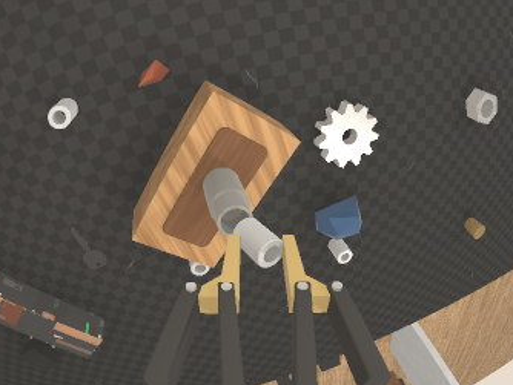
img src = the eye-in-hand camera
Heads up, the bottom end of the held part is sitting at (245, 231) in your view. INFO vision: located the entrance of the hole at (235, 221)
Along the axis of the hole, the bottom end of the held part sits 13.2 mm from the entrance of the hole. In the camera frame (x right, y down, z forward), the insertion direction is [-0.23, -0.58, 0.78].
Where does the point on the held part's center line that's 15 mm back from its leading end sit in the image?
(261, 245)
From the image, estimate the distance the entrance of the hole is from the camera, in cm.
20.2 cm
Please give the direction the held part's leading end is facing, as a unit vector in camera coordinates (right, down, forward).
[-0.55, -0.51, 0.67]
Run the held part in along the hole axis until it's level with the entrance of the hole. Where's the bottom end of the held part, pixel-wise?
(240, 218)
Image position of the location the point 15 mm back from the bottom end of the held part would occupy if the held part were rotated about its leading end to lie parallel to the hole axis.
(252, 247)
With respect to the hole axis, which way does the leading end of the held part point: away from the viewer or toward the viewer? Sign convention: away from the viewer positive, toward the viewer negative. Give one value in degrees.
-6
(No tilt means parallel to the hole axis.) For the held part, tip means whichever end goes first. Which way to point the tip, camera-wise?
Away from the camera.
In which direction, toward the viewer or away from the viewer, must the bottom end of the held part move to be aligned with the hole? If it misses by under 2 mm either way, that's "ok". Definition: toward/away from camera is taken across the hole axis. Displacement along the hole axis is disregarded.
ok
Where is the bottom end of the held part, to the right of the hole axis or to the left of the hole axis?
Right
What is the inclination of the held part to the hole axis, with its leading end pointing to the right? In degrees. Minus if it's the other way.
-19
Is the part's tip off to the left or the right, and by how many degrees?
The left, 19°
